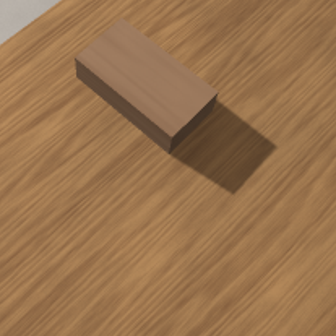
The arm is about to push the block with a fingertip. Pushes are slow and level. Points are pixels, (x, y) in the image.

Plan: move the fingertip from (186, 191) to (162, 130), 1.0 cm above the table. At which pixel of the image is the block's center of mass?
(144, 84)

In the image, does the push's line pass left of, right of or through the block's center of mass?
Through it

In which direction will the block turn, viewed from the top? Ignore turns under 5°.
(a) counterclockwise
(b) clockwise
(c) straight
c
